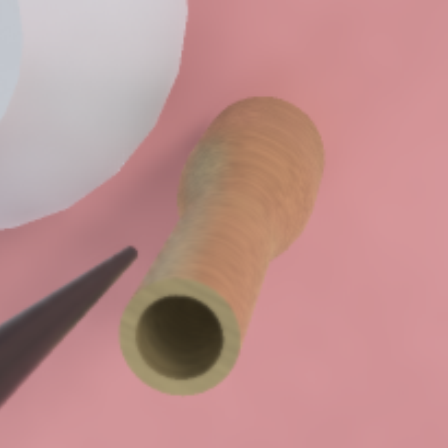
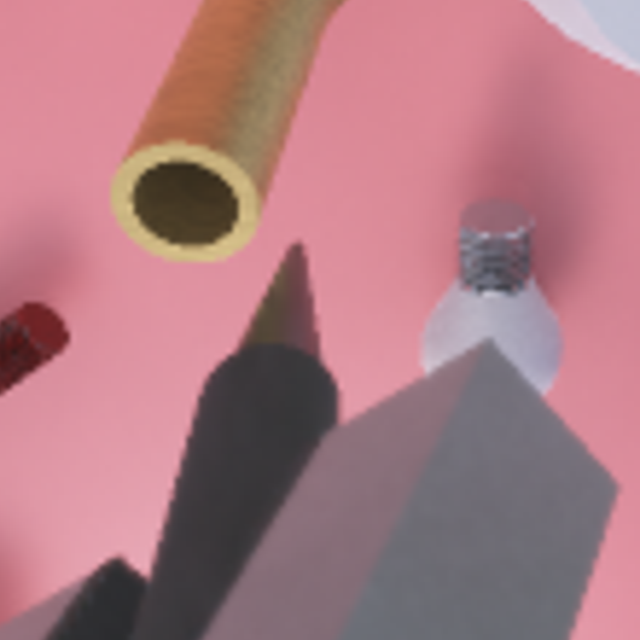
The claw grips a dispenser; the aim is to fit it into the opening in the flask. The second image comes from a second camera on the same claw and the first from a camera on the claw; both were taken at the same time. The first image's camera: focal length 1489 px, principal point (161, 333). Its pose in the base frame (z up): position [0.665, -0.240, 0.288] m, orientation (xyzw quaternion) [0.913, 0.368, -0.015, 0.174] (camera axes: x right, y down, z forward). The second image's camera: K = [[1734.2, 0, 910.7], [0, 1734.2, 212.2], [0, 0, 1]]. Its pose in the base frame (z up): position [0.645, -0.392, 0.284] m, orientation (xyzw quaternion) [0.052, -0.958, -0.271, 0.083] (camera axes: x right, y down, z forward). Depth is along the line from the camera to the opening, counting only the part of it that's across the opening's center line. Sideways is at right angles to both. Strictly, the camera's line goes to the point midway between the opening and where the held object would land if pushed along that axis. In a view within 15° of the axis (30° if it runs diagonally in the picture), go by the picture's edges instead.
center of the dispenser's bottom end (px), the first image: (131, 253)
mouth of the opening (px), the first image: (179, 337)
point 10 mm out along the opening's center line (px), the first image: (165, 366)
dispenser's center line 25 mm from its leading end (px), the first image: (16, 348)
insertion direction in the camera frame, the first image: [0.16, -0.31, 0.94]
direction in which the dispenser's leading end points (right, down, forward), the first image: [0.43, -0.41, 0.80]
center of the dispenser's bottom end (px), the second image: (297, 249)
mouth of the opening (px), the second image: (185, 204)
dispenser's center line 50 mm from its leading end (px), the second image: (265, 434)
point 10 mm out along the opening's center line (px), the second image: (162, 260)
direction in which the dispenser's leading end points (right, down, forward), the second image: [-0.28, -0.25, 0.93]
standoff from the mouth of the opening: 1 mm
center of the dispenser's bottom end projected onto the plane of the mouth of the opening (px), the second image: (299, 242)
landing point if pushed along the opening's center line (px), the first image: (133, 250)
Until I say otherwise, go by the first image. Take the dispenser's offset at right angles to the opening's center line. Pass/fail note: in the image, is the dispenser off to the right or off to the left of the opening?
Off to the left
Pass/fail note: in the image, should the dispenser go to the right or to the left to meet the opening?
To the right
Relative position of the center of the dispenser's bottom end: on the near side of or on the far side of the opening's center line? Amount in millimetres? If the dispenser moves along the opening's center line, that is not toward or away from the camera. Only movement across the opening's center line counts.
near side, 6 mm
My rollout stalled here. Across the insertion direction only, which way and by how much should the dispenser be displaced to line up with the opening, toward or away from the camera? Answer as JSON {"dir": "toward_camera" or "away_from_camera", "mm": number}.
{"dir": "away_from_camera", "mm": 6}
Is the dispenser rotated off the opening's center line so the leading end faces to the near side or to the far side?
near side
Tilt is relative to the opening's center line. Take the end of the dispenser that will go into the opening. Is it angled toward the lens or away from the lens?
Toward the lens
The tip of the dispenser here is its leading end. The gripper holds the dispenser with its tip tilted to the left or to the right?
The tip is tilted to the right.
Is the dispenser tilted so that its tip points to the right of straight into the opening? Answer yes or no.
yes
